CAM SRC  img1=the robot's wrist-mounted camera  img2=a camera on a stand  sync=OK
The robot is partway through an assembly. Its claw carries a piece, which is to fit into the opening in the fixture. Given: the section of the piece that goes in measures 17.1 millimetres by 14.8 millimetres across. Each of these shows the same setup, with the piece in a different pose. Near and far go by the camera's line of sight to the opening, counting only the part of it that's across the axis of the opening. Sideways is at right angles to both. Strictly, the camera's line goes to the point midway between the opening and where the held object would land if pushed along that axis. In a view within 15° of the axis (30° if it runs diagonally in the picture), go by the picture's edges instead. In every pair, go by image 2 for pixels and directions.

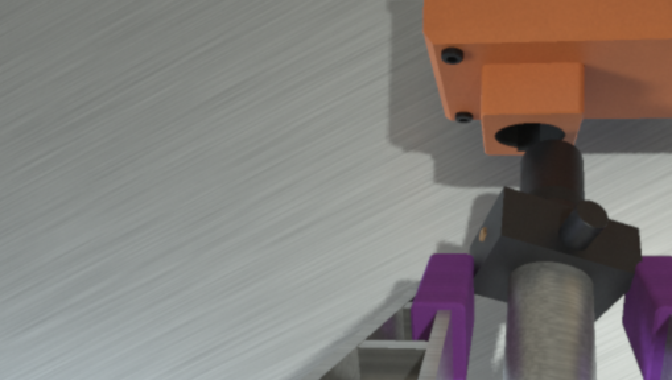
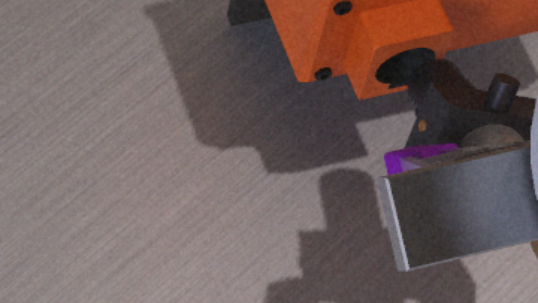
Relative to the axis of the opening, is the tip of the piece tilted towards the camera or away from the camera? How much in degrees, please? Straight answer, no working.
27.6° away
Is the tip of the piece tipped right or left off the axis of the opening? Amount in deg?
9.3° left
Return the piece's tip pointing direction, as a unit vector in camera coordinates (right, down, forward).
[-0.19, -0.44, 0.88]

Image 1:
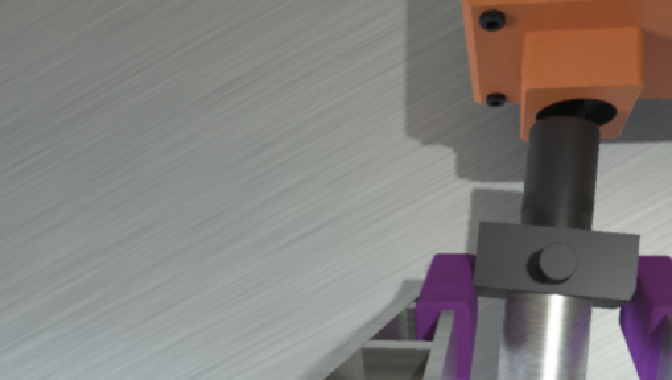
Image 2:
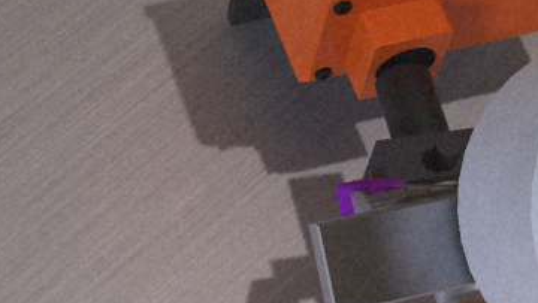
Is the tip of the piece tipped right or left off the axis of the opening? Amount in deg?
5.5° right
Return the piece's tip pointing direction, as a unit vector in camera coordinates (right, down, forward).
[-0.15, -0.82, 0.55]

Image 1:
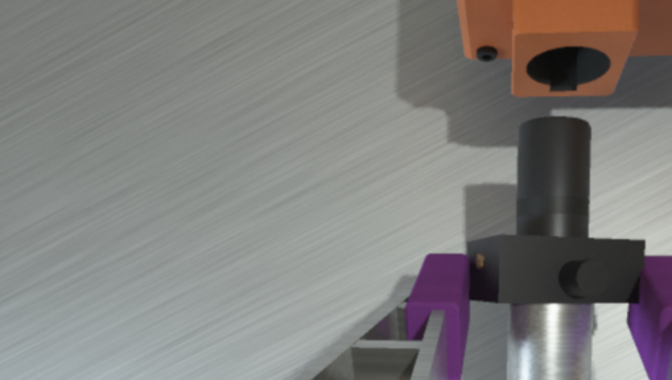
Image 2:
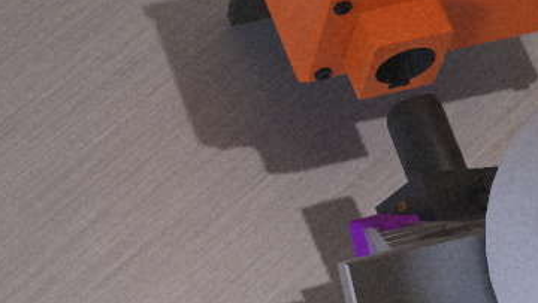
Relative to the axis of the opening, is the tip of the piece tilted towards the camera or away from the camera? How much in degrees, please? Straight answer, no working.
6.0° towards
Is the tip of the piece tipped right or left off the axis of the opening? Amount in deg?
2.4° right
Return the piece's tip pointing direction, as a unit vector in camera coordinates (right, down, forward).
[-0.25, -0.86, 0.44]

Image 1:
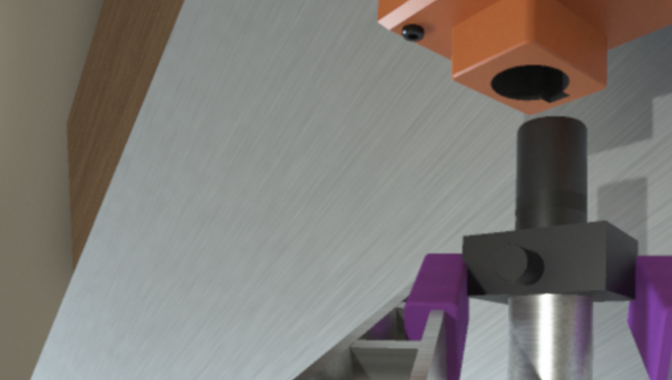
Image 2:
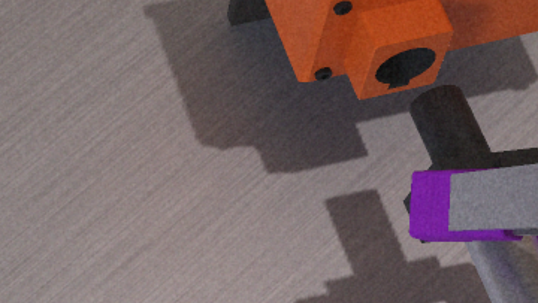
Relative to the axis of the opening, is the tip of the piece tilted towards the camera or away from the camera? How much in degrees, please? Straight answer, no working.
0.2° away
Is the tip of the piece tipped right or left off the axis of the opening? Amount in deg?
0.5° left
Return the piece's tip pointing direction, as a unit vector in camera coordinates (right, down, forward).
[-0.26, -0.80, 0.55]
